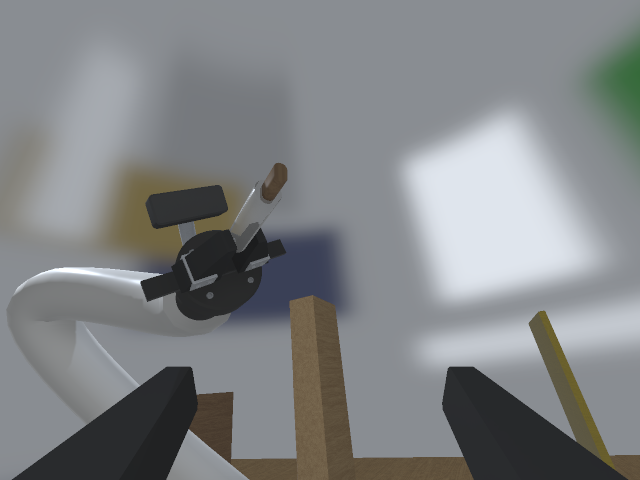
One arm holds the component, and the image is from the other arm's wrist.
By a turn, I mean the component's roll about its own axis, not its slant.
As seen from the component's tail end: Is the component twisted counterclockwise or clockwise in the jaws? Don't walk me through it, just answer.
counterclockwise
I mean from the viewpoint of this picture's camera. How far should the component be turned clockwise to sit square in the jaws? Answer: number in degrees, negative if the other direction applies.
-26
